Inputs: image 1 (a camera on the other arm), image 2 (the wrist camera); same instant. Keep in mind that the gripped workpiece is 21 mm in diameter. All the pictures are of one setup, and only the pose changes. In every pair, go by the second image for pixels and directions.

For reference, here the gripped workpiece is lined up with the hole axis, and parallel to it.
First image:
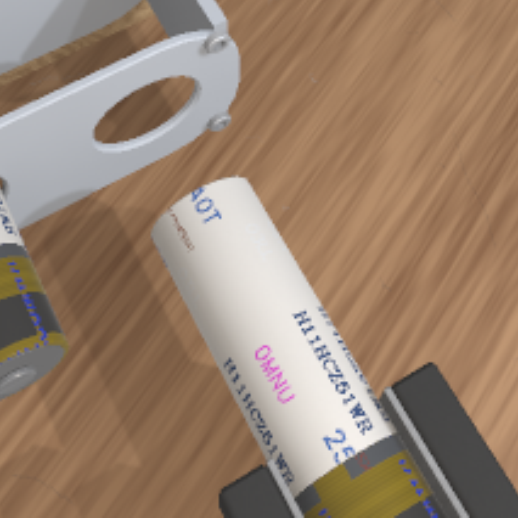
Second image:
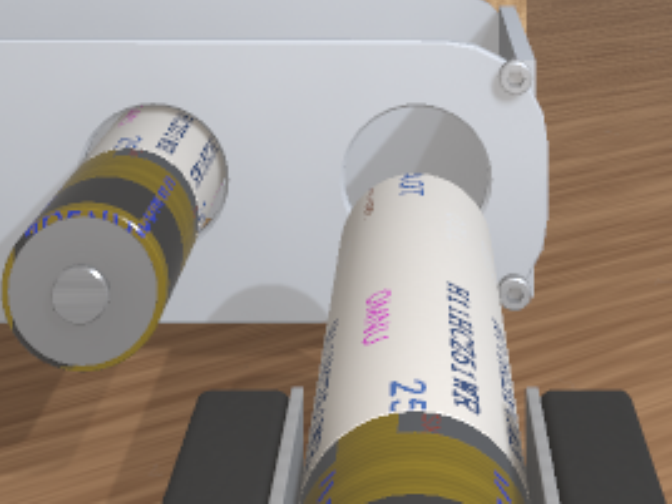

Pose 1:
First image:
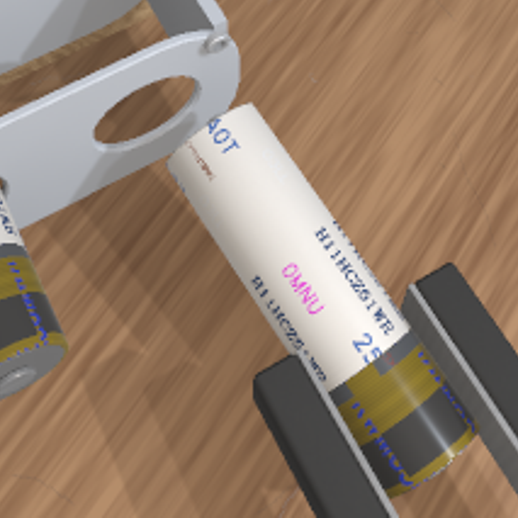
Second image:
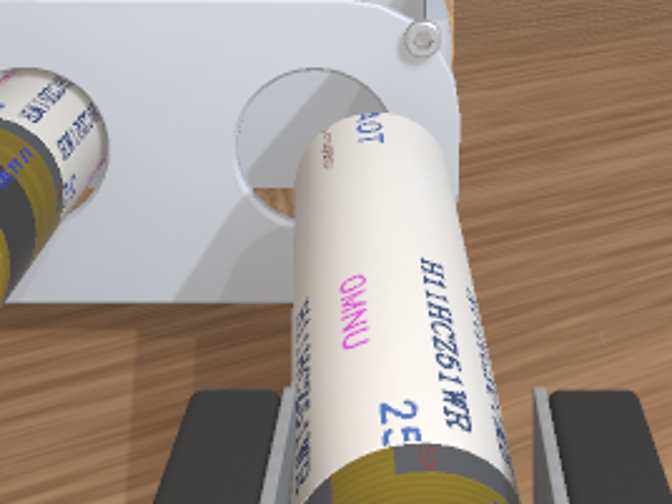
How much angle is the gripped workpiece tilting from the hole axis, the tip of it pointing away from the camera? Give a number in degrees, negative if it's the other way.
-10.0
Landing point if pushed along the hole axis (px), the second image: (374, 149)

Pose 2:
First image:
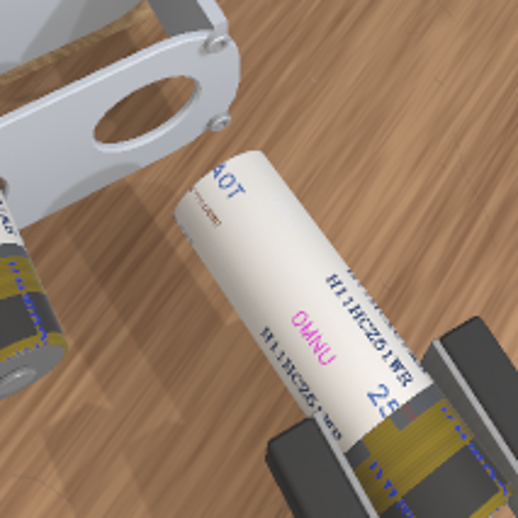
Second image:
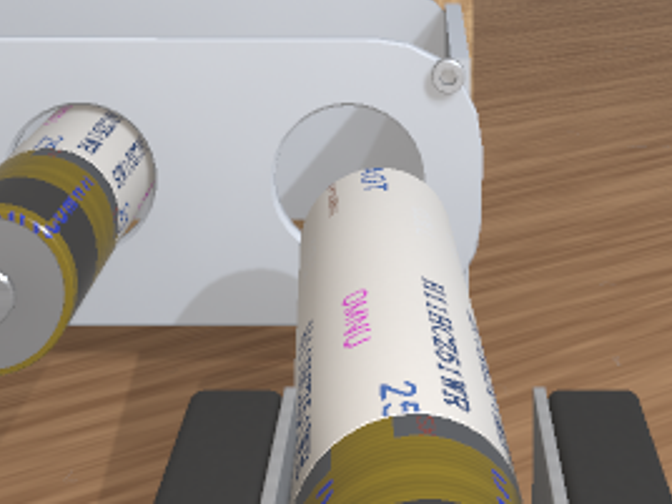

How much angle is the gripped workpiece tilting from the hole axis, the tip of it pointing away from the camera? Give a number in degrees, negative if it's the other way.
-0.6
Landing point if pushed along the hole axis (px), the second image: (381, 180)
